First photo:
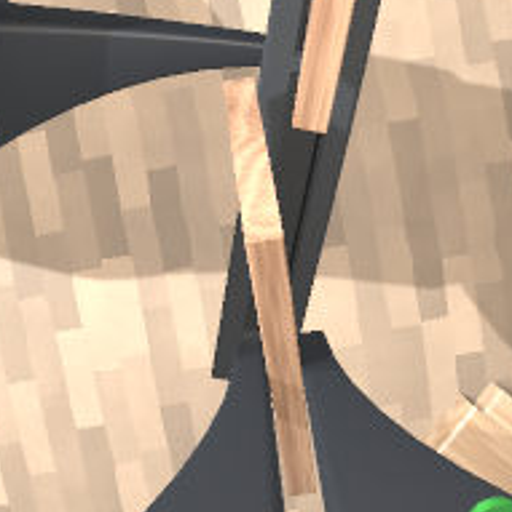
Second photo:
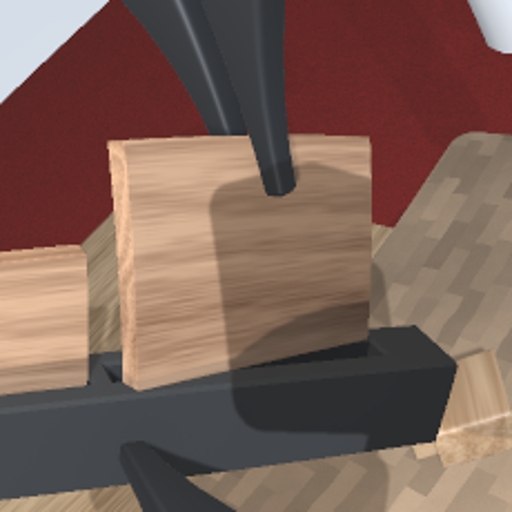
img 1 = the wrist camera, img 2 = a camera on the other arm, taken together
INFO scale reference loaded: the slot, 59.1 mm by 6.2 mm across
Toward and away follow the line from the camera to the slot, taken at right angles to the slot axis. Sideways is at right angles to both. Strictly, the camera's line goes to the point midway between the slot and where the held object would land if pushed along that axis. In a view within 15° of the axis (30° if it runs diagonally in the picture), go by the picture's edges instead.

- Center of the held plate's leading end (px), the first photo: [260, 217]
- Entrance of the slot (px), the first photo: [284, 221]
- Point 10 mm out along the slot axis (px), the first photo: [279, 256]
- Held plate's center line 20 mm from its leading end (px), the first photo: [272, 295]
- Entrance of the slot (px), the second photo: [255, 356]
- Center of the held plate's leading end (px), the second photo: [259, 358]
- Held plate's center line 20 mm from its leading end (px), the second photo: [260, 249]
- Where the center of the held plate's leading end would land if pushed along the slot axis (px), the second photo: [258, 369]
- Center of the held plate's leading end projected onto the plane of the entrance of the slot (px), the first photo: [261, 210]
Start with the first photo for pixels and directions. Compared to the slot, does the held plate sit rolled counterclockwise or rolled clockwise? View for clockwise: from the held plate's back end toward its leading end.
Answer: Counterclockwise
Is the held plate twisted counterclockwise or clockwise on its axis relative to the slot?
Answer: Counterclockwise
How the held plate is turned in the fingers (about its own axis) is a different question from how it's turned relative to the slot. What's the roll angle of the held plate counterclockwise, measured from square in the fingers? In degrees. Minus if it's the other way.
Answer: 0
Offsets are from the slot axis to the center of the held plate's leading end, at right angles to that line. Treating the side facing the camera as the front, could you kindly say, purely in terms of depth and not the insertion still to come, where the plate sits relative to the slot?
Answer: In front of it
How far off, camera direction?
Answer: 1.6 mm too close to the camera.
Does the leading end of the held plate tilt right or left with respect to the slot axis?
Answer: Left
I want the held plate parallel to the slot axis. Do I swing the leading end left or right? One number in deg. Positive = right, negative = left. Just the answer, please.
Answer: 12
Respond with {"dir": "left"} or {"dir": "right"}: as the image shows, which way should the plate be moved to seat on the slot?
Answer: {"dir": "right"}
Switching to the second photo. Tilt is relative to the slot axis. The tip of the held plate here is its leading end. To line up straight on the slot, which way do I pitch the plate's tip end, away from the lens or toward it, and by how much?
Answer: Away from the lens, 11°
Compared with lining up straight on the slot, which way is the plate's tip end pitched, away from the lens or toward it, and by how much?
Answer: Toward the lens, 11°
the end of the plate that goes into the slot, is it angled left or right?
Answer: right
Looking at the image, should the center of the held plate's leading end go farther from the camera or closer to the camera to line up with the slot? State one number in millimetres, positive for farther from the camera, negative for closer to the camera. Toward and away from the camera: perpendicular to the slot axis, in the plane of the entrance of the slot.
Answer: 4.5
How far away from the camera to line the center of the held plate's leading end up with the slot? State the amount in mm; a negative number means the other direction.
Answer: 4.5
